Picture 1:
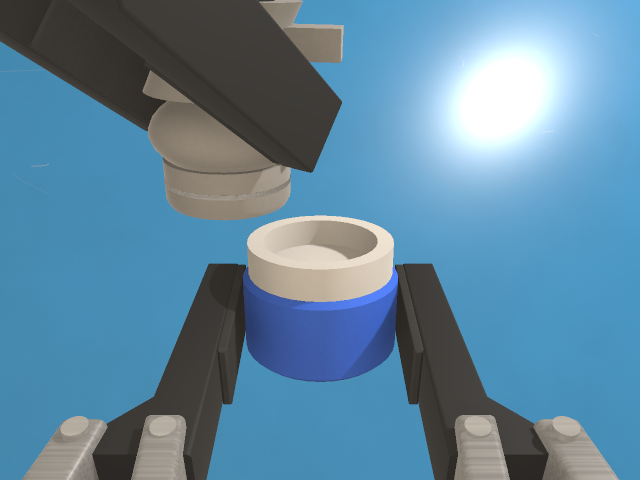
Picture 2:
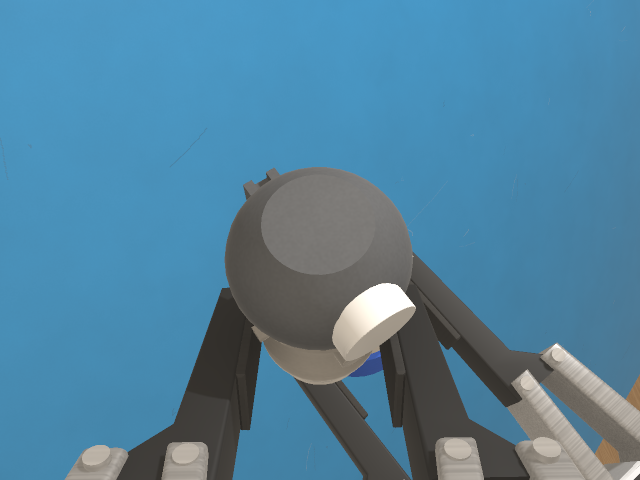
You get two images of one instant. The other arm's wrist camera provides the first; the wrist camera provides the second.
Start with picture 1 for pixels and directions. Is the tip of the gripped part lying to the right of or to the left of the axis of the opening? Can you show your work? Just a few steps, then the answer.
Tip at [229, 198], opening at [320, 239]
Gap along the axis ≈ 13.4 mm
Pushed straight in, it lands at [232, 252]
Its miss has a component of 87.9 px left
Scale that way ≈ 4.11 px/mm
Offset = 87.9 / 4.11 = 21.4 mm
Answer: left
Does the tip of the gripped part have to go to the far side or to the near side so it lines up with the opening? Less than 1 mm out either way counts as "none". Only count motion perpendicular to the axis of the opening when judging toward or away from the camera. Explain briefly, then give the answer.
Picture 1: tip at [229, 198], opening at [320, 239]
Picture 2: tip at [320, 339], opening at [354, 295]
Let g be the gap along the axis, d the offset away from picture 1's camera, and s the offset to the right in picture 1
s ≈ -21.4 mm
In picture 1 it looks 9.3 mm out along the axis: 0.93 g + 0.36 d + 0.03 s = 9.3
In picture 2 it looks -10.3 mm across the axis (right is positive): -0.7 d + 0.71 s = -10.3
Solving: g = 13.4 mm, d = -7.0 mm
Answer: far side
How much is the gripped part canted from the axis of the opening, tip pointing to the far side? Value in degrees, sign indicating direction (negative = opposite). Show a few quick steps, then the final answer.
If it were straight, the gripped part would be seen about 73° from end-on
It's seen about 70° from end-on
Its back end leans 73 - 70 = 3° to the near side, so its tip points to the far side
Answer: 3
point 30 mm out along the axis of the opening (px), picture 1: [320, 118]
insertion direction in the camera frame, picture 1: [0.00, 0.93, 0.38]
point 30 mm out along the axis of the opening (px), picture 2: [355, 253]
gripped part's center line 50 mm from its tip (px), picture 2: [318, 269]
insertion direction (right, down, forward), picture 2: [0.05, 0.47, 0.88]
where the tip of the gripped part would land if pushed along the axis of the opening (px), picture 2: [322, 353]
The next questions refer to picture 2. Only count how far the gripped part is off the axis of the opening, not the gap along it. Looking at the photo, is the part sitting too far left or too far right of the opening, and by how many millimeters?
Too far left, 11.8 mm
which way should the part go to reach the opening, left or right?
right
